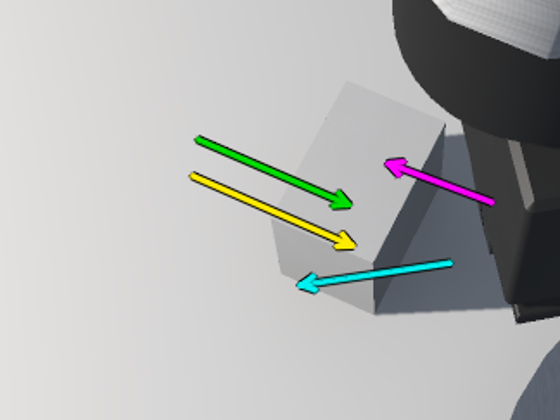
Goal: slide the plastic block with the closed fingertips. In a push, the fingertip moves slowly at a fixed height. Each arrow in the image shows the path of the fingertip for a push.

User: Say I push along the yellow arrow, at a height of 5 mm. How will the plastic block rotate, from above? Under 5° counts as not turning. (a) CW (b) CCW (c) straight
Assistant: b
